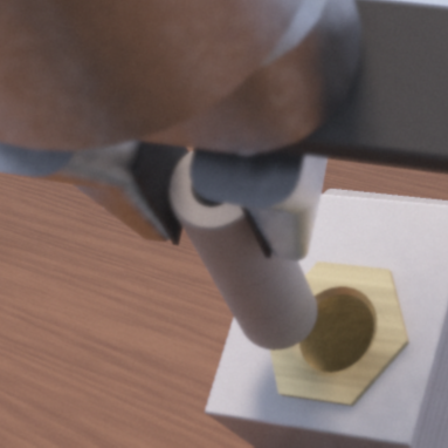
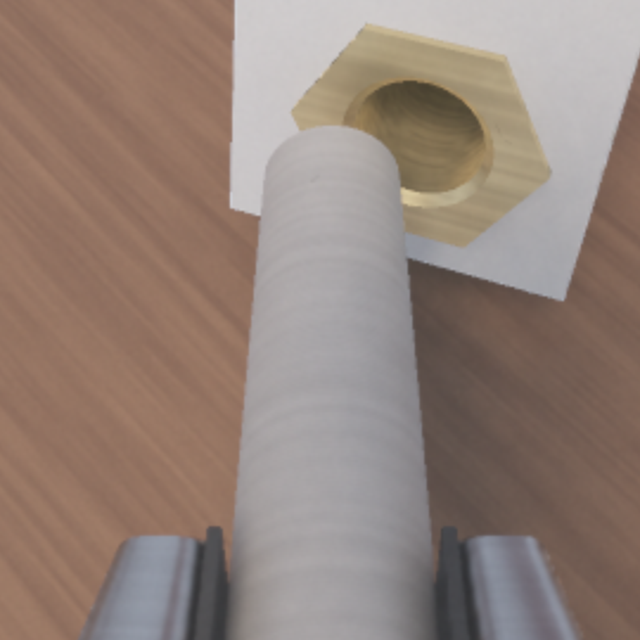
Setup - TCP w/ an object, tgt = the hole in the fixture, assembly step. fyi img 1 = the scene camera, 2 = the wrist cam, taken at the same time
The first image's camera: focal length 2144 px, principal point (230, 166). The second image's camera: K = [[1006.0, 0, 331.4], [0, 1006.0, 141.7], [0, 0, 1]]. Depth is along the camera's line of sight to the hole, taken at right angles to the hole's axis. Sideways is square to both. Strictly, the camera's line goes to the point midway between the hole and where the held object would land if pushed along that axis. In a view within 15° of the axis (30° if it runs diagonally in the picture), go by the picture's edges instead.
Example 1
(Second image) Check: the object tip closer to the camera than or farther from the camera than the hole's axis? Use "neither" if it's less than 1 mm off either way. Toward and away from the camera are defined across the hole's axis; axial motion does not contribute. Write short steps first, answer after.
The second image: leading end at (331, 180), hole at (416, 144)
The first image: leading end at (277, 311), hole at (333, 331)
Let g be the gap along the axis, d the offset away from the second image's camera, and s the offset to the right in the second image
s ≈ -6.8 mm
In the second image it looks 7.4 mm out along the axis: 0.6 g + 0.8 d + 0.04 s = 7.4
In the first image it looks 4.0 mm across the axis (down is positive): 0.97 d - 0.23 s = 4.0
Solving: g = 9.4 mm, d = 2.5 mm
=> farther

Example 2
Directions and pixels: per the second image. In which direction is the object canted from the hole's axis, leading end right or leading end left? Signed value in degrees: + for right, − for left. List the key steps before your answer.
Leading end at (331, 180)
50 mm back along its center line: (331, 624)
If it were straight, that would be at (115, 584)
The difference has a component of 211.1 px right
At about 14.13 px/mm, that's 211.1 / 14.13 = 14.9 mm
Its rear end leans asin(14.9 / 50) = 17° that way, so its leading end points left
=> -17

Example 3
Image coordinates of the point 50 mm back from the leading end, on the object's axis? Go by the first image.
(226, 212)

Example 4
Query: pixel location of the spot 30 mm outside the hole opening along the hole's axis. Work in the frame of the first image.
(259, 269)

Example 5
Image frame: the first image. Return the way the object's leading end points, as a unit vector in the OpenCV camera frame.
[0.19, 0.39, 0.90]

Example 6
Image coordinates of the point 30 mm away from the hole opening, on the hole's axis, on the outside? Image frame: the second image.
(336, 323)

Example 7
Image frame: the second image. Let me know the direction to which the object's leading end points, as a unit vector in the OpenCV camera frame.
[0.00, -0.59, 0.81]

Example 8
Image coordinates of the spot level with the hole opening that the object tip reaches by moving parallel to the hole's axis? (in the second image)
(356, 134)

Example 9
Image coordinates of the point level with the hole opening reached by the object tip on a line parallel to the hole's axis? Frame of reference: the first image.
(300, 330)

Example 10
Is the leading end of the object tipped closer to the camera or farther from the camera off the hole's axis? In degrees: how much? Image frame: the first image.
farther, 16 degrees

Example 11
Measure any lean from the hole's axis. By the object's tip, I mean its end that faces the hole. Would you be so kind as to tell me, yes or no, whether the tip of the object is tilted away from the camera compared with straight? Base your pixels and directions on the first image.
Yes
